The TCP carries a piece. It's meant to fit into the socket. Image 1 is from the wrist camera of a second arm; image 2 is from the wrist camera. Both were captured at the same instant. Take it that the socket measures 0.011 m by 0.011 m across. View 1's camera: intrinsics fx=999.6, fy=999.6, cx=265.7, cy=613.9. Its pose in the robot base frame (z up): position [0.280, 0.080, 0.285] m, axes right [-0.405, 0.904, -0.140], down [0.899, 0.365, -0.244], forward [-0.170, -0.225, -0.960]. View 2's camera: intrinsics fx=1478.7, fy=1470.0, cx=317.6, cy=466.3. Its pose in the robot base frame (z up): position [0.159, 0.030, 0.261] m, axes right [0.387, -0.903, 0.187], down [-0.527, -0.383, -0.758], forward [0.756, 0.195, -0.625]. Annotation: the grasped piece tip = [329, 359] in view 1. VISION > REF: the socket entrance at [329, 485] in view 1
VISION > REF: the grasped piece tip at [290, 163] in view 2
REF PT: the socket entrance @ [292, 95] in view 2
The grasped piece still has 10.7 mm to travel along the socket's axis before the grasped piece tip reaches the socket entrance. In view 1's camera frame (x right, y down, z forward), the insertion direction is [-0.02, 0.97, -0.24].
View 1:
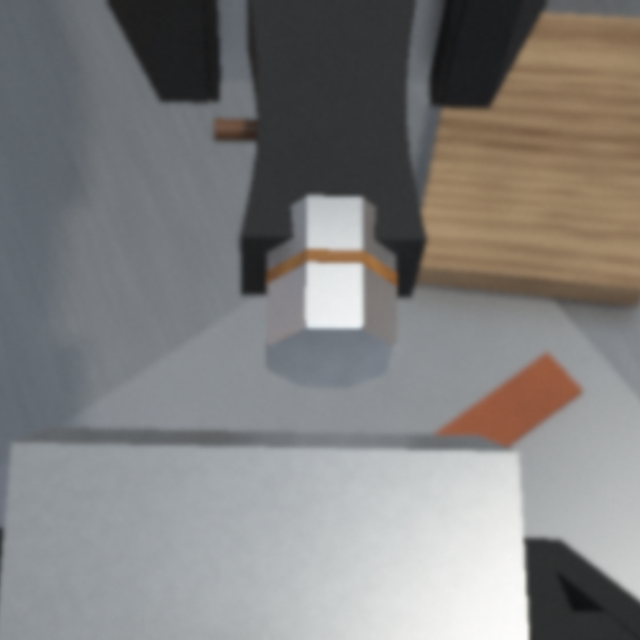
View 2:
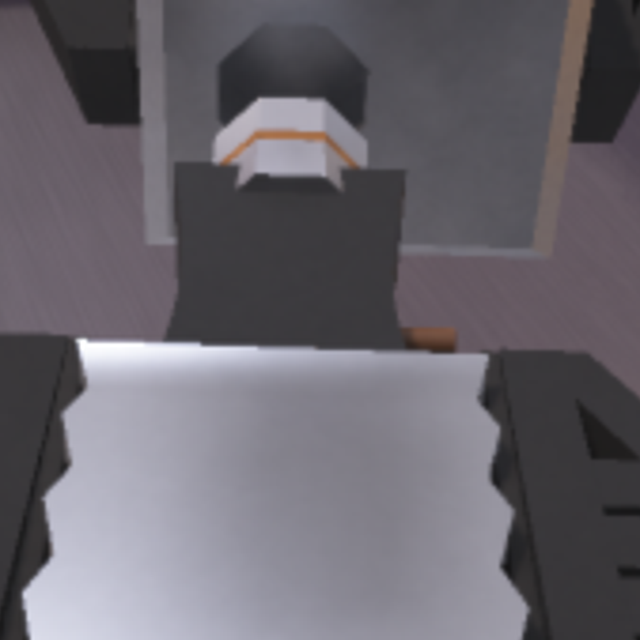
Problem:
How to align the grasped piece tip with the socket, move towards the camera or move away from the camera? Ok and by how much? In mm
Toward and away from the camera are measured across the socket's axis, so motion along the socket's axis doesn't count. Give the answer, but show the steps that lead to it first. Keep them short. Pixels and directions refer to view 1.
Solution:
View 1: leading end at [329, 359], socket at [329, 485]
View 2: leading end at [290, 163], socket at [292, 95]
Let g be the gap along the axis, d the offset away from view 1's camera, and s the offset to the right in view 1
s ≈ 0.0 mm
In view 1 it looks 9.9 mm out along the axis: 0.93 g - 0.37 d = 9.9
In view 2 it looks 4.6 mm out along the axis: 0.43 g + 0.9 d - 0.06 s = 4.6
Solving: g = 10.7 mm, d = 0.0 mm
Answer: 0.0 mm
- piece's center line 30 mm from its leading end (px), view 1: [330, 46]
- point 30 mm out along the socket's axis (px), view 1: [329, 151]
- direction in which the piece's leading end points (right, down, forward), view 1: [-0.02, 0.97, -0.24]
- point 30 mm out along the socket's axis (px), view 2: [285, 319]
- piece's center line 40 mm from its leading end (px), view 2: [278, 559]
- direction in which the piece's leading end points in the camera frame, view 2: [0.00, -0.64, 0.77]
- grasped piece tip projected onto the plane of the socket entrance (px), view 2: [292, 95]
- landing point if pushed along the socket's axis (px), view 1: [329, 485]
